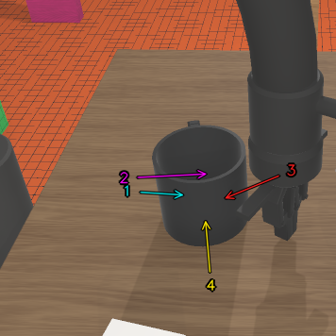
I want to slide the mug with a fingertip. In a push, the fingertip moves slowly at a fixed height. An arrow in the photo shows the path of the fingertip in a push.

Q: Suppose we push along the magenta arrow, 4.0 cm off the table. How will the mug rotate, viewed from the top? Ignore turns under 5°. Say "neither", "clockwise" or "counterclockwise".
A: clockwise
